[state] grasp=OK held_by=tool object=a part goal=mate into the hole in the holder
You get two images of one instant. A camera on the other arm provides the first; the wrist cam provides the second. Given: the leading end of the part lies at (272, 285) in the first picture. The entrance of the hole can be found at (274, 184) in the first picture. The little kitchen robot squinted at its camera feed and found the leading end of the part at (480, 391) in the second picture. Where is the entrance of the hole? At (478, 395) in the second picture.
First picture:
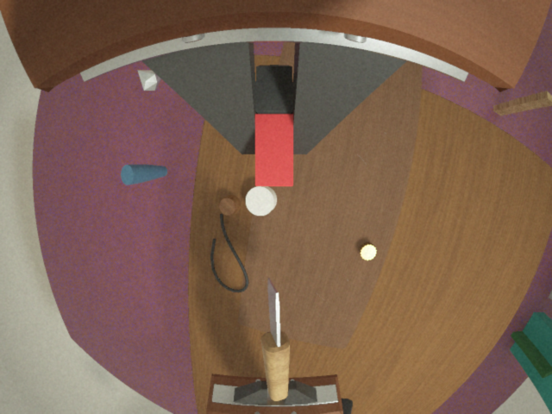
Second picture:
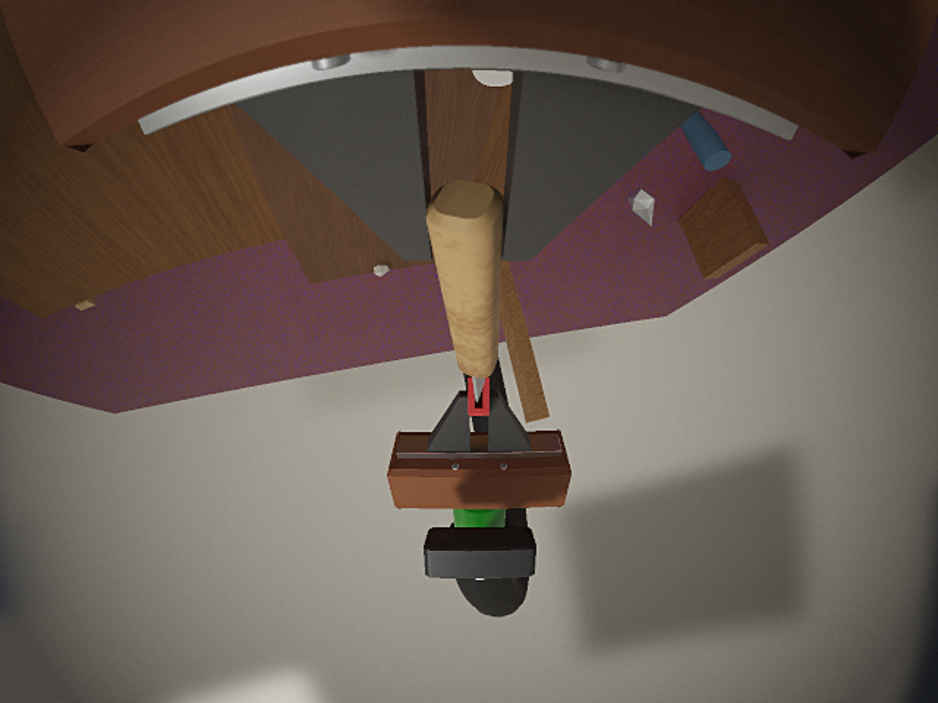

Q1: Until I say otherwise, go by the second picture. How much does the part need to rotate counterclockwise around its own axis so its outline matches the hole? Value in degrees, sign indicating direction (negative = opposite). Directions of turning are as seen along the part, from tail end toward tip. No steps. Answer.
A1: 19
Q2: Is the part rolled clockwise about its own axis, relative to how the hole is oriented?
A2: yes
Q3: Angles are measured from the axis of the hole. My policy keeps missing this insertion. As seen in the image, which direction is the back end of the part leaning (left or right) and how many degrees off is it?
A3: Left, 2 degrees
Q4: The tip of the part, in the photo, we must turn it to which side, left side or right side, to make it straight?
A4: left
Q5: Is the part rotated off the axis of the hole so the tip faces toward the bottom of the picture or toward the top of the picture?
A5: down
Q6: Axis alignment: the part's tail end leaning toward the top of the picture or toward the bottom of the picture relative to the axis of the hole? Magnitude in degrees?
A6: up, 12°
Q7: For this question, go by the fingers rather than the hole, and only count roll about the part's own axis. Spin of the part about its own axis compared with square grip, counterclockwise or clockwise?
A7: clockwise
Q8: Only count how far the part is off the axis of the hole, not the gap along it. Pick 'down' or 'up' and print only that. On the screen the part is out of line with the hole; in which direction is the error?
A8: down
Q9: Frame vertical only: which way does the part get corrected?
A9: Toward the top
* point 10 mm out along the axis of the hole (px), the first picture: (274, 209)
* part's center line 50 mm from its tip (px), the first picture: (275, 347)
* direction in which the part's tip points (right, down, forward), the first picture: [-0.03, -0.92, -0.39]
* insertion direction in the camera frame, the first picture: [0.00, -0.98, -0.19]
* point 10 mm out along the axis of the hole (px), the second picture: (478, 394)
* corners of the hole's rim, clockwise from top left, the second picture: (474, 383), (482, 383), (483, 407), (475, 407)
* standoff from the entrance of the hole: 42.7 mm
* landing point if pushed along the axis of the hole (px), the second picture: (480, 398)
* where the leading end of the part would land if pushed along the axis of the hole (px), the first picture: (272, 185)
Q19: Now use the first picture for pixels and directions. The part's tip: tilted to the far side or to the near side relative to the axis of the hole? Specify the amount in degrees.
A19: near side, 12°
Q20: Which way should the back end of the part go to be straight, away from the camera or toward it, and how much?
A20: Toward the camera, 12 degrees.
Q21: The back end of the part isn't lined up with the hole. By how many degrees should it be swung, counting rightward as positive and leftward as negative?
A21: -2°
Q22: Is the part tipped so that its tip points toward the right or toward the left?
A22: Its tip points toward the left.
